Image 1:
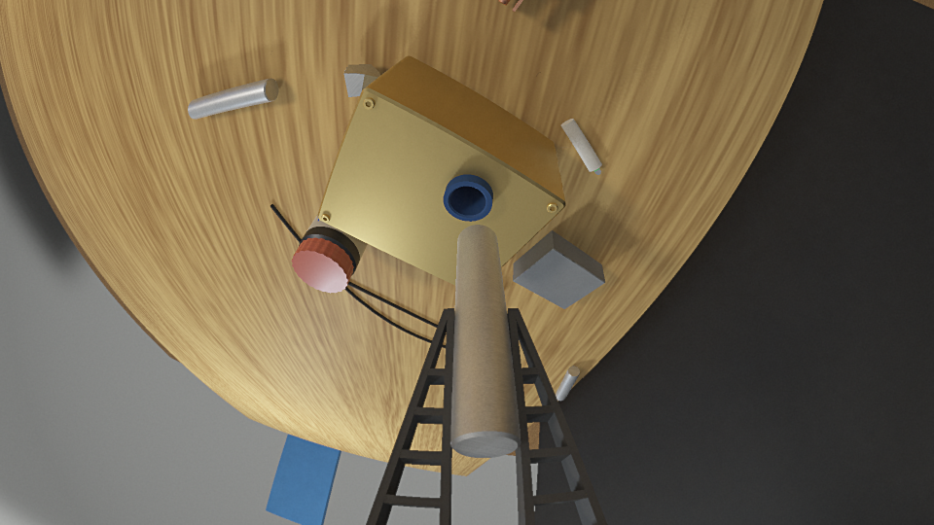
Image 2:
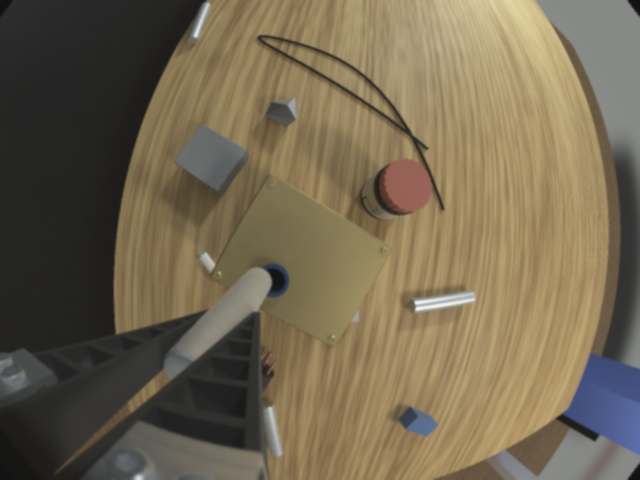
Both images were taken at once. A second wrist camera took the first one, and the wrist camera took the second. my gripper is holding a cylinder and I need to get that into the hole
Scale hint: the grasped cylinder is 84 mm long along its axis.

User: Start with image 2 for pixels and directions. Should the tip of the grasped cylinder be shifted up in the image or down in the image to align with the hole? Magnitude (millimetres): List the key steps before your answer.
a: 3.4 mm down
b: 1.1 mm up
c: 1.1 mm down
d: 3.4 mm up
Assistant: Tip at (258, 280), hole at (272, 281)
Gap along the axis ≈ 20.9 mm
Pushed straight in, it lands at (262, 275)
Its miss has a component of 5.1 px up in the image
Scale that way ≈ 1.51 px/mm
Offset = 5.1 / 1.51 = 3.4 mm
=> a
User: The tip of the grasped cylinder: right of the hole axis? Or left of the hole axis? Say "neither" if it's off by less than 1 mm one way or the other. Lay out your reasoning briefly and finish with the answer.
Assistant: Tip at (258, 280), hole at (272, 281)
Gap along the axis ≈ 20.9 mm
Pushed straight in, it lands at (262, 275)
Its miss has a component of 9.9 px left
Scale that way ≈ 1.52 px/mm
Offset = 9.9 / 1.52 = 6.5 mm
=> Left
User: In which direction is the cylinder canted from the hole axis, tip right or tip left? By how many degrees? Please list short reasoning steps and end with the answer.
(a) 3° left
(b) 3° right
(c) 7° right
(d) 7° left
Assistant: Tip at (258, 280)
50 mm back along its center line: (227, 321)
If it were straight, that would be at (240, 301)
The difference has a component of 15.4 px left
At about 2.57 px/mm, that's 15.4 / 2.57 = 6.0 mm
Its tail end leans asin(6.0 / 50) = 7° that way, so its tip points right
=> c
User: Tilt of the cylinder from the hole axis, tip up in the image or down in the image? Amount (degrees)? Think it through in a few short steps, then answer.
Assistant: Tip at (258, 280)
50 mm back along its center line: (227, 321)
If it were straight, that would be at (240, 301)
The difference has a component of 20.8 px down in the image
At about 2.56 px/mm, that's 20.8 / 2.56 = 8.1 mm
Its tail end leans asin(8.1 / 50) = 9° that way, so its tip points up in the image
=> 9° up
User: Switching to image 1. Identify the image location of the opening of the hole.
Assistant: (467, 202)
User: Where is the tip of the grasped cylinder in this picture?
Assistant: (477, 240)
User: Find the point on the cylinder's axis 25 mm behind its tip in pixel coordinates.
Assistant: (479, 280)
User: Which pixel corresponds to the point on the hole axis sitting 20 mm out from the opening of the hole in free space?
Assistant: (461, 231)
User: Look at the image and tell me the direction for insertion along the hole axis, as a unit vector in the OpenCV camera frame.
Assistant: [0.12, -0.72, 0.68]
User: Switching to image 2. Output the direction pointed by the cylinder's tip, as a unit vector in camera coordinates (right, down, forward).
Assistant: [0.00, -0.15, 0.99]
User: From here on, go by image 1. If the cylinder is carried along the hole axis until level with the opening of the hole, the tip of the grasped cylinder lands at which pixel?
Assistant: (482, 209)
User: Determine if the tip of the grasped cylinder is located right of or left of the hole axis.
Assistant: Right
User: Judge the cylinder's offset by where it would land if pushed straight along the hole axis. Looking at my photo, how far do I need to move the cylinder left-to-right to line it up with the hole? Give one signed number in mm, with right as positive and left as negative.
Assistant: -6.9 mm
